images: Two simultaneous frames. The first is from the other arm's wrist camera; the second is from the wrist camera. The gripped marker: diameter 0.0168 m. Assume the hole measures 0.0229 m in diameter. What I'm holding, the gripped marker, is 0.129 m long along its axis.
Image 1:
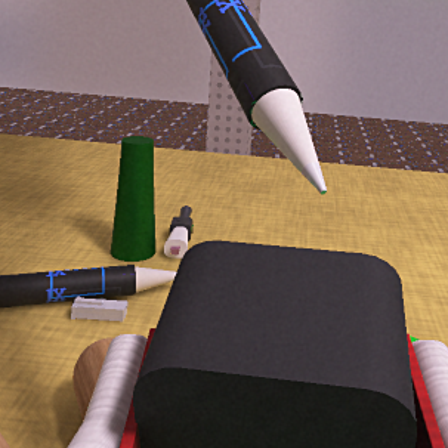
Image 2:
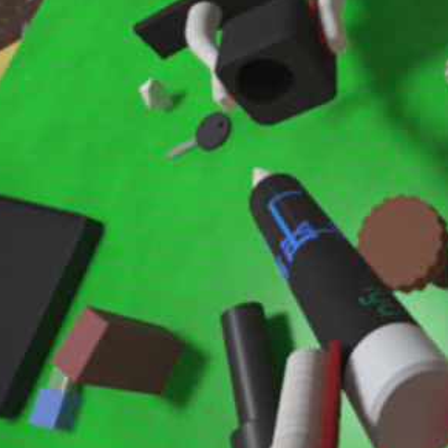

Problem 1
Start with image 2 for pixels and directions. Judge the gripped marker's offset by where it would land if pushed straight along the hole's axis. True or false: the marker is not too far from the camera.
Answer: False
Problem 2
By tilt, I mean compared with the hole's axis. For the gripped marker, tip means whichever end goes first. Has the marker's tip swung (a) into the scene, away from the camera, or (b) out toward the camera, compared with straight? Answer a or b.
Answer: a
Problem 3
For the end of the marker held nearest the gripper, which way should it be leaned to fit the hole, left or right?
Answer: left
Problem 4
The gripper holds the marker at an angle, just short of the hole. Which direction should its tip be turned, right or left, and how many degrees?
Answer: Right, 13 degrees
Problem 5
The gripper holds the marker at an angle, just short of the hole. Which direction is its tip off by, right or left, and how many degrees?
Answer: Left, 13 degrees
